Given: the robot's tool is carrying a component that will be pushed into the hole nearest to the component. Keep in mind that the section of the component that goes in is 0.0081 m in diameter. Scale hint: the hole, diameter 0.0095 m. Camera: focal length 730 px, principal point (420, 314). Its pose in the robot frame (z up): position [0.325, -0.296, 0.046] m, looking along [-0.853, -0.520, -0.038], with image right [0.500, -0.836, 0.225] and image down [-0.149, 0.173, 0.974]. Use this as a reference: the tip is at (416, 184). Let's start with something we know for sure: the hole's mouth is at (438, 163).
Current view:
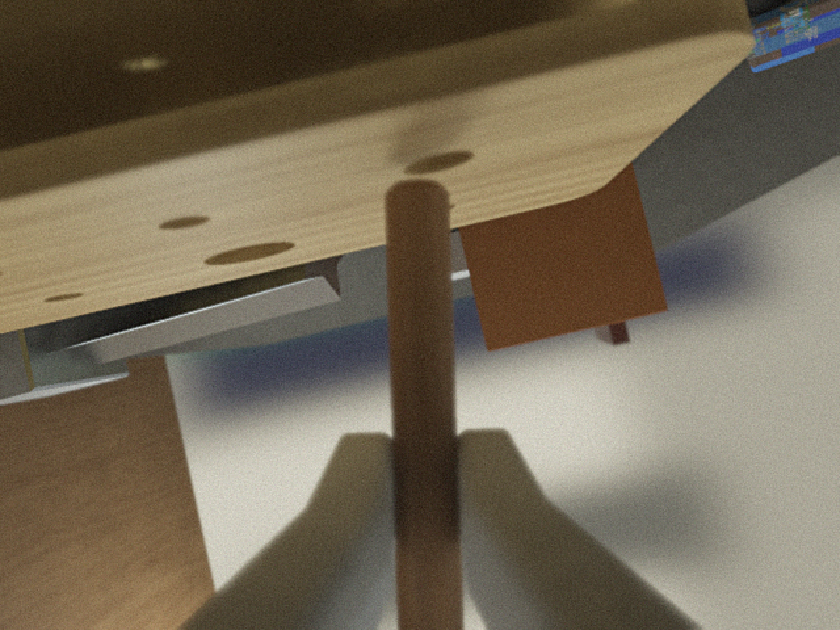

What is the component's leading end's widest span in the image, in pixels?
45 px
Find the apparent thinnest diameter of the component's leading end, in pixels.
10 px
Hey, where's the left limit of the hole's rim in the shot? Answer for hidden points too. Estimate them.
(403, 172)
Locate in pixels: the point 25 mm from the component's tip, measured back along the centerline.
(422, 384)
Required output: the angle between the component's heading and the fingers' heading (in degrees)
72.7°
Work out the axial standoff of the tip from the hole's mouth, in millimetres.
2.6 mm
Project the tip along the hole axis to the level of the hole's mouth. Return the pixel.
(411, 164)
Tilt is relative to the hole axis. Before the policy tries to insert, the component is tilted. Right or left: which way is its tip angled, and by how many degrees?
Right, 11.1 degrees
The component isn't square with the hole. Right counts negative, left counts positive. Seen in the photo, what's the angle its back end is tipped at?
11.1°
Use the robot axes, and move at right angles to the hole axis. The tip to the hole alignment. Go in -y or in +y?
-y
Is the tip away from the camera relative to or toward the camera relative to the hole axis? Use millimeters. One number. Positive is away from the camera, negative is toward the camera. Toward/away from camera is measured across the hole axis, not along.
-3.0
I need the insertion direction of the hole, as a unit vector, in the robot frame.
[0.00, 0.00, -1.00]
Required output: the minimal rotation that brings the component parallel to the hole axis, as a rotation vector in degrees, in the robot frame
[10, 5, 0]
